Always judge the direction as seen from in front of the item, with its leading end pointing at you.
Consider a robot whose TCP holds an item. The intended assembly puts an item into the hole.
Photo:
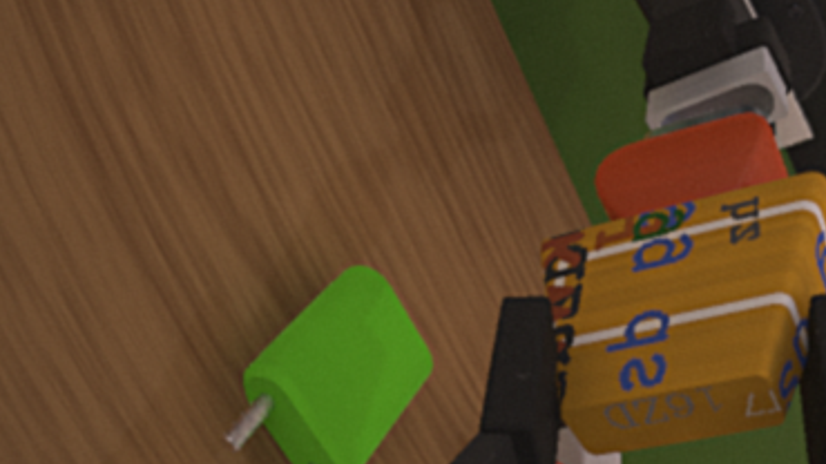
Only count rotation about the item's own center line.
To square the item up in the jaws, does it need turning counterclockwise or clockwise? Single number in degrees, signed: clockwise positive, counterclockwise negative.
-20
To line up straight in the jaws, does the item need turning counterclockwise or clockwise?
counterclockwise
